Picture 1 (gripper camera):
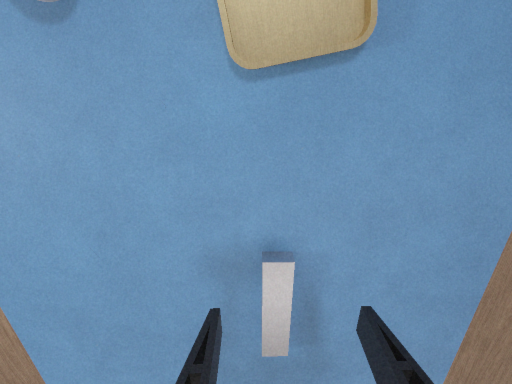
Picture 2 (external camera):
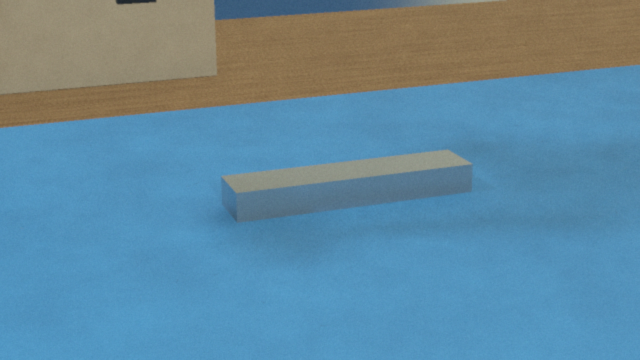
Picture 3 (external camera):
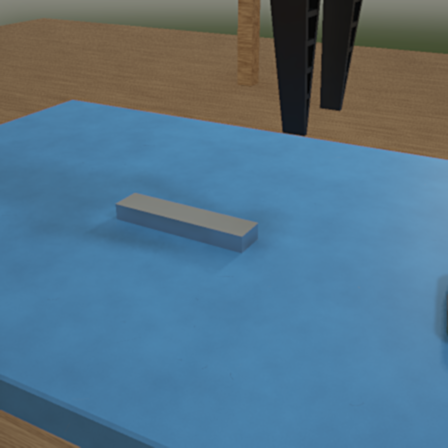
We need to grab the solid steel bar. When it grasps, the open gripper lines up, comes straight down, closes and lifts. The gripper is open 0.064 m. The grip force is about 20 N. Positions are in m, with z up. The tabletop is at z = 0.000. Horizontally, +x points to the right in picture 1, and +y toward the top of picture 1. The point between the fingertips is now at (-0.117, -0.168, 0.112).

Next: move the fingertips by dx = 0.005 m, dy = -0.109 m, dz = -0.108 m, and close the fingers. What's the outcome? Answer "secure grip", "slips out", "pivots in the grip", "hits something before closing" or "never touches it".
secure grip
